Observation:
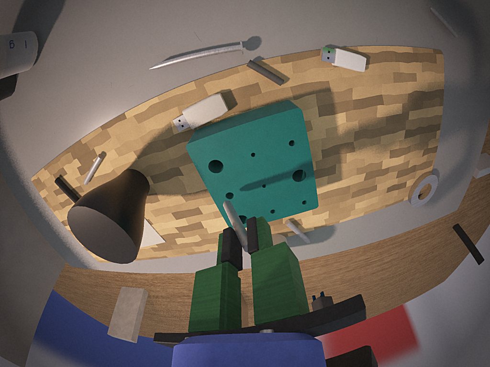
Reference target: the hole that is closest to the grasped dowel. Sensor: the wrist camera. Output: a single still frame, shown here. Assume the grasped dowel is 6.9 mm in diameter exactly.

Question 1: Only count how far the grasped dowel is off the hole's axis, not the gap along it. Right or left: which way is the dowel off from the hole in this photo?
It's off to the left.
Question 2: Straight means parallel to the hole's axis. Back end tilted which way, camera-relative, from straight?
Toward the camera.
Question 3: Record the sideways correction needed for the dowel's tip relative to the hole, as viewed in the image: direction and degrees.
Right, 16°
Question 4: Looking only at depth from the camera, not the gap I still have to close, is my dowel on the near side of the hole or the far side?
It's on the near side.
